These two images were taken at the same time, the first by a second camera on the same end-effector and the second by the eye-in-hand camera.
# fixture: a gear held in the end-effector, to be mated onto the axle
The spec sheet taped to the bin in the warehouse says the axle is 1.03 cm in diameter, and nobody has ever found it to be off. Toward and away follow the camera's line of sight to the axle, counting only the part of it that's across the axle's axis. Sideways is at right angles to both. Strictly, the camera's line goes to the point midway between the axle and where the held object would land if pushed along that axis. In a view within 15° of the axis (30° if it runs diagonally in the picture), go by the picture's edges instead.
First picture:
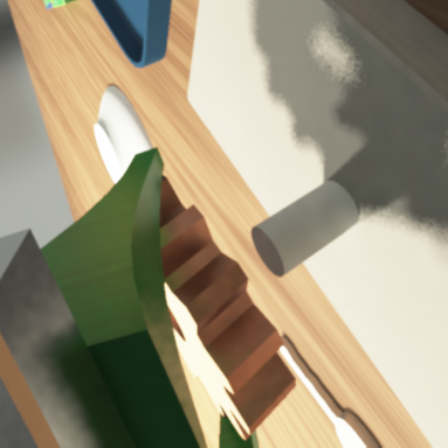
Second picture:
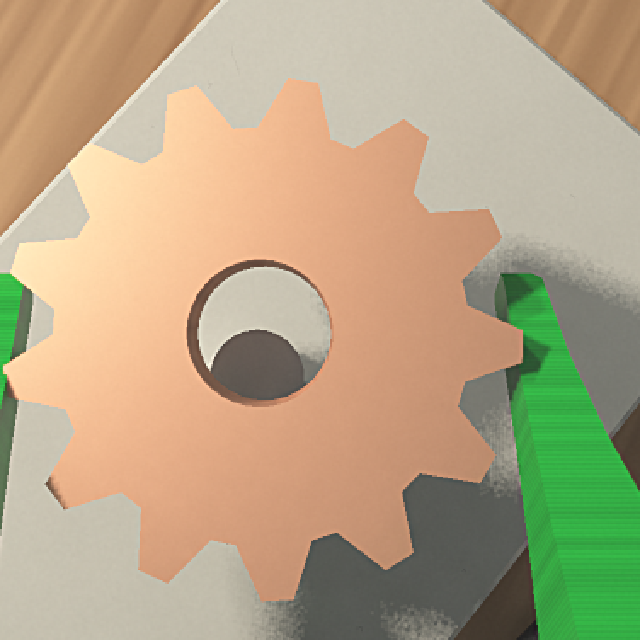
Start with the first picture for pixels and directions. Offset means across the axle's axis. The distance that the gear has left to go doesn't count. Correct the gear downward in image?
Yes
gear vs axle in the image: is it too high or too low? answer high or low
high
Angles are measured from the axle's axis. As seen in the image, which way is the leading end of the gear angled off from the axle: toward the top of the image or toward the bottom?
top
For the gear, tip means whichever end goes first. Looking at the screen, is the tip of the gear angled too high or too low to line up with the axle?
Too high
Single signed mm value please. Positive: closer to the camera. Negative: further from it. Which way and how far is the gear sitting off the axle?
-3.4
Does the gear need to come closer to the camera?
Yes.
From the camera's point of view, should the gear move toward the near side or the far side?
Toward the near side.
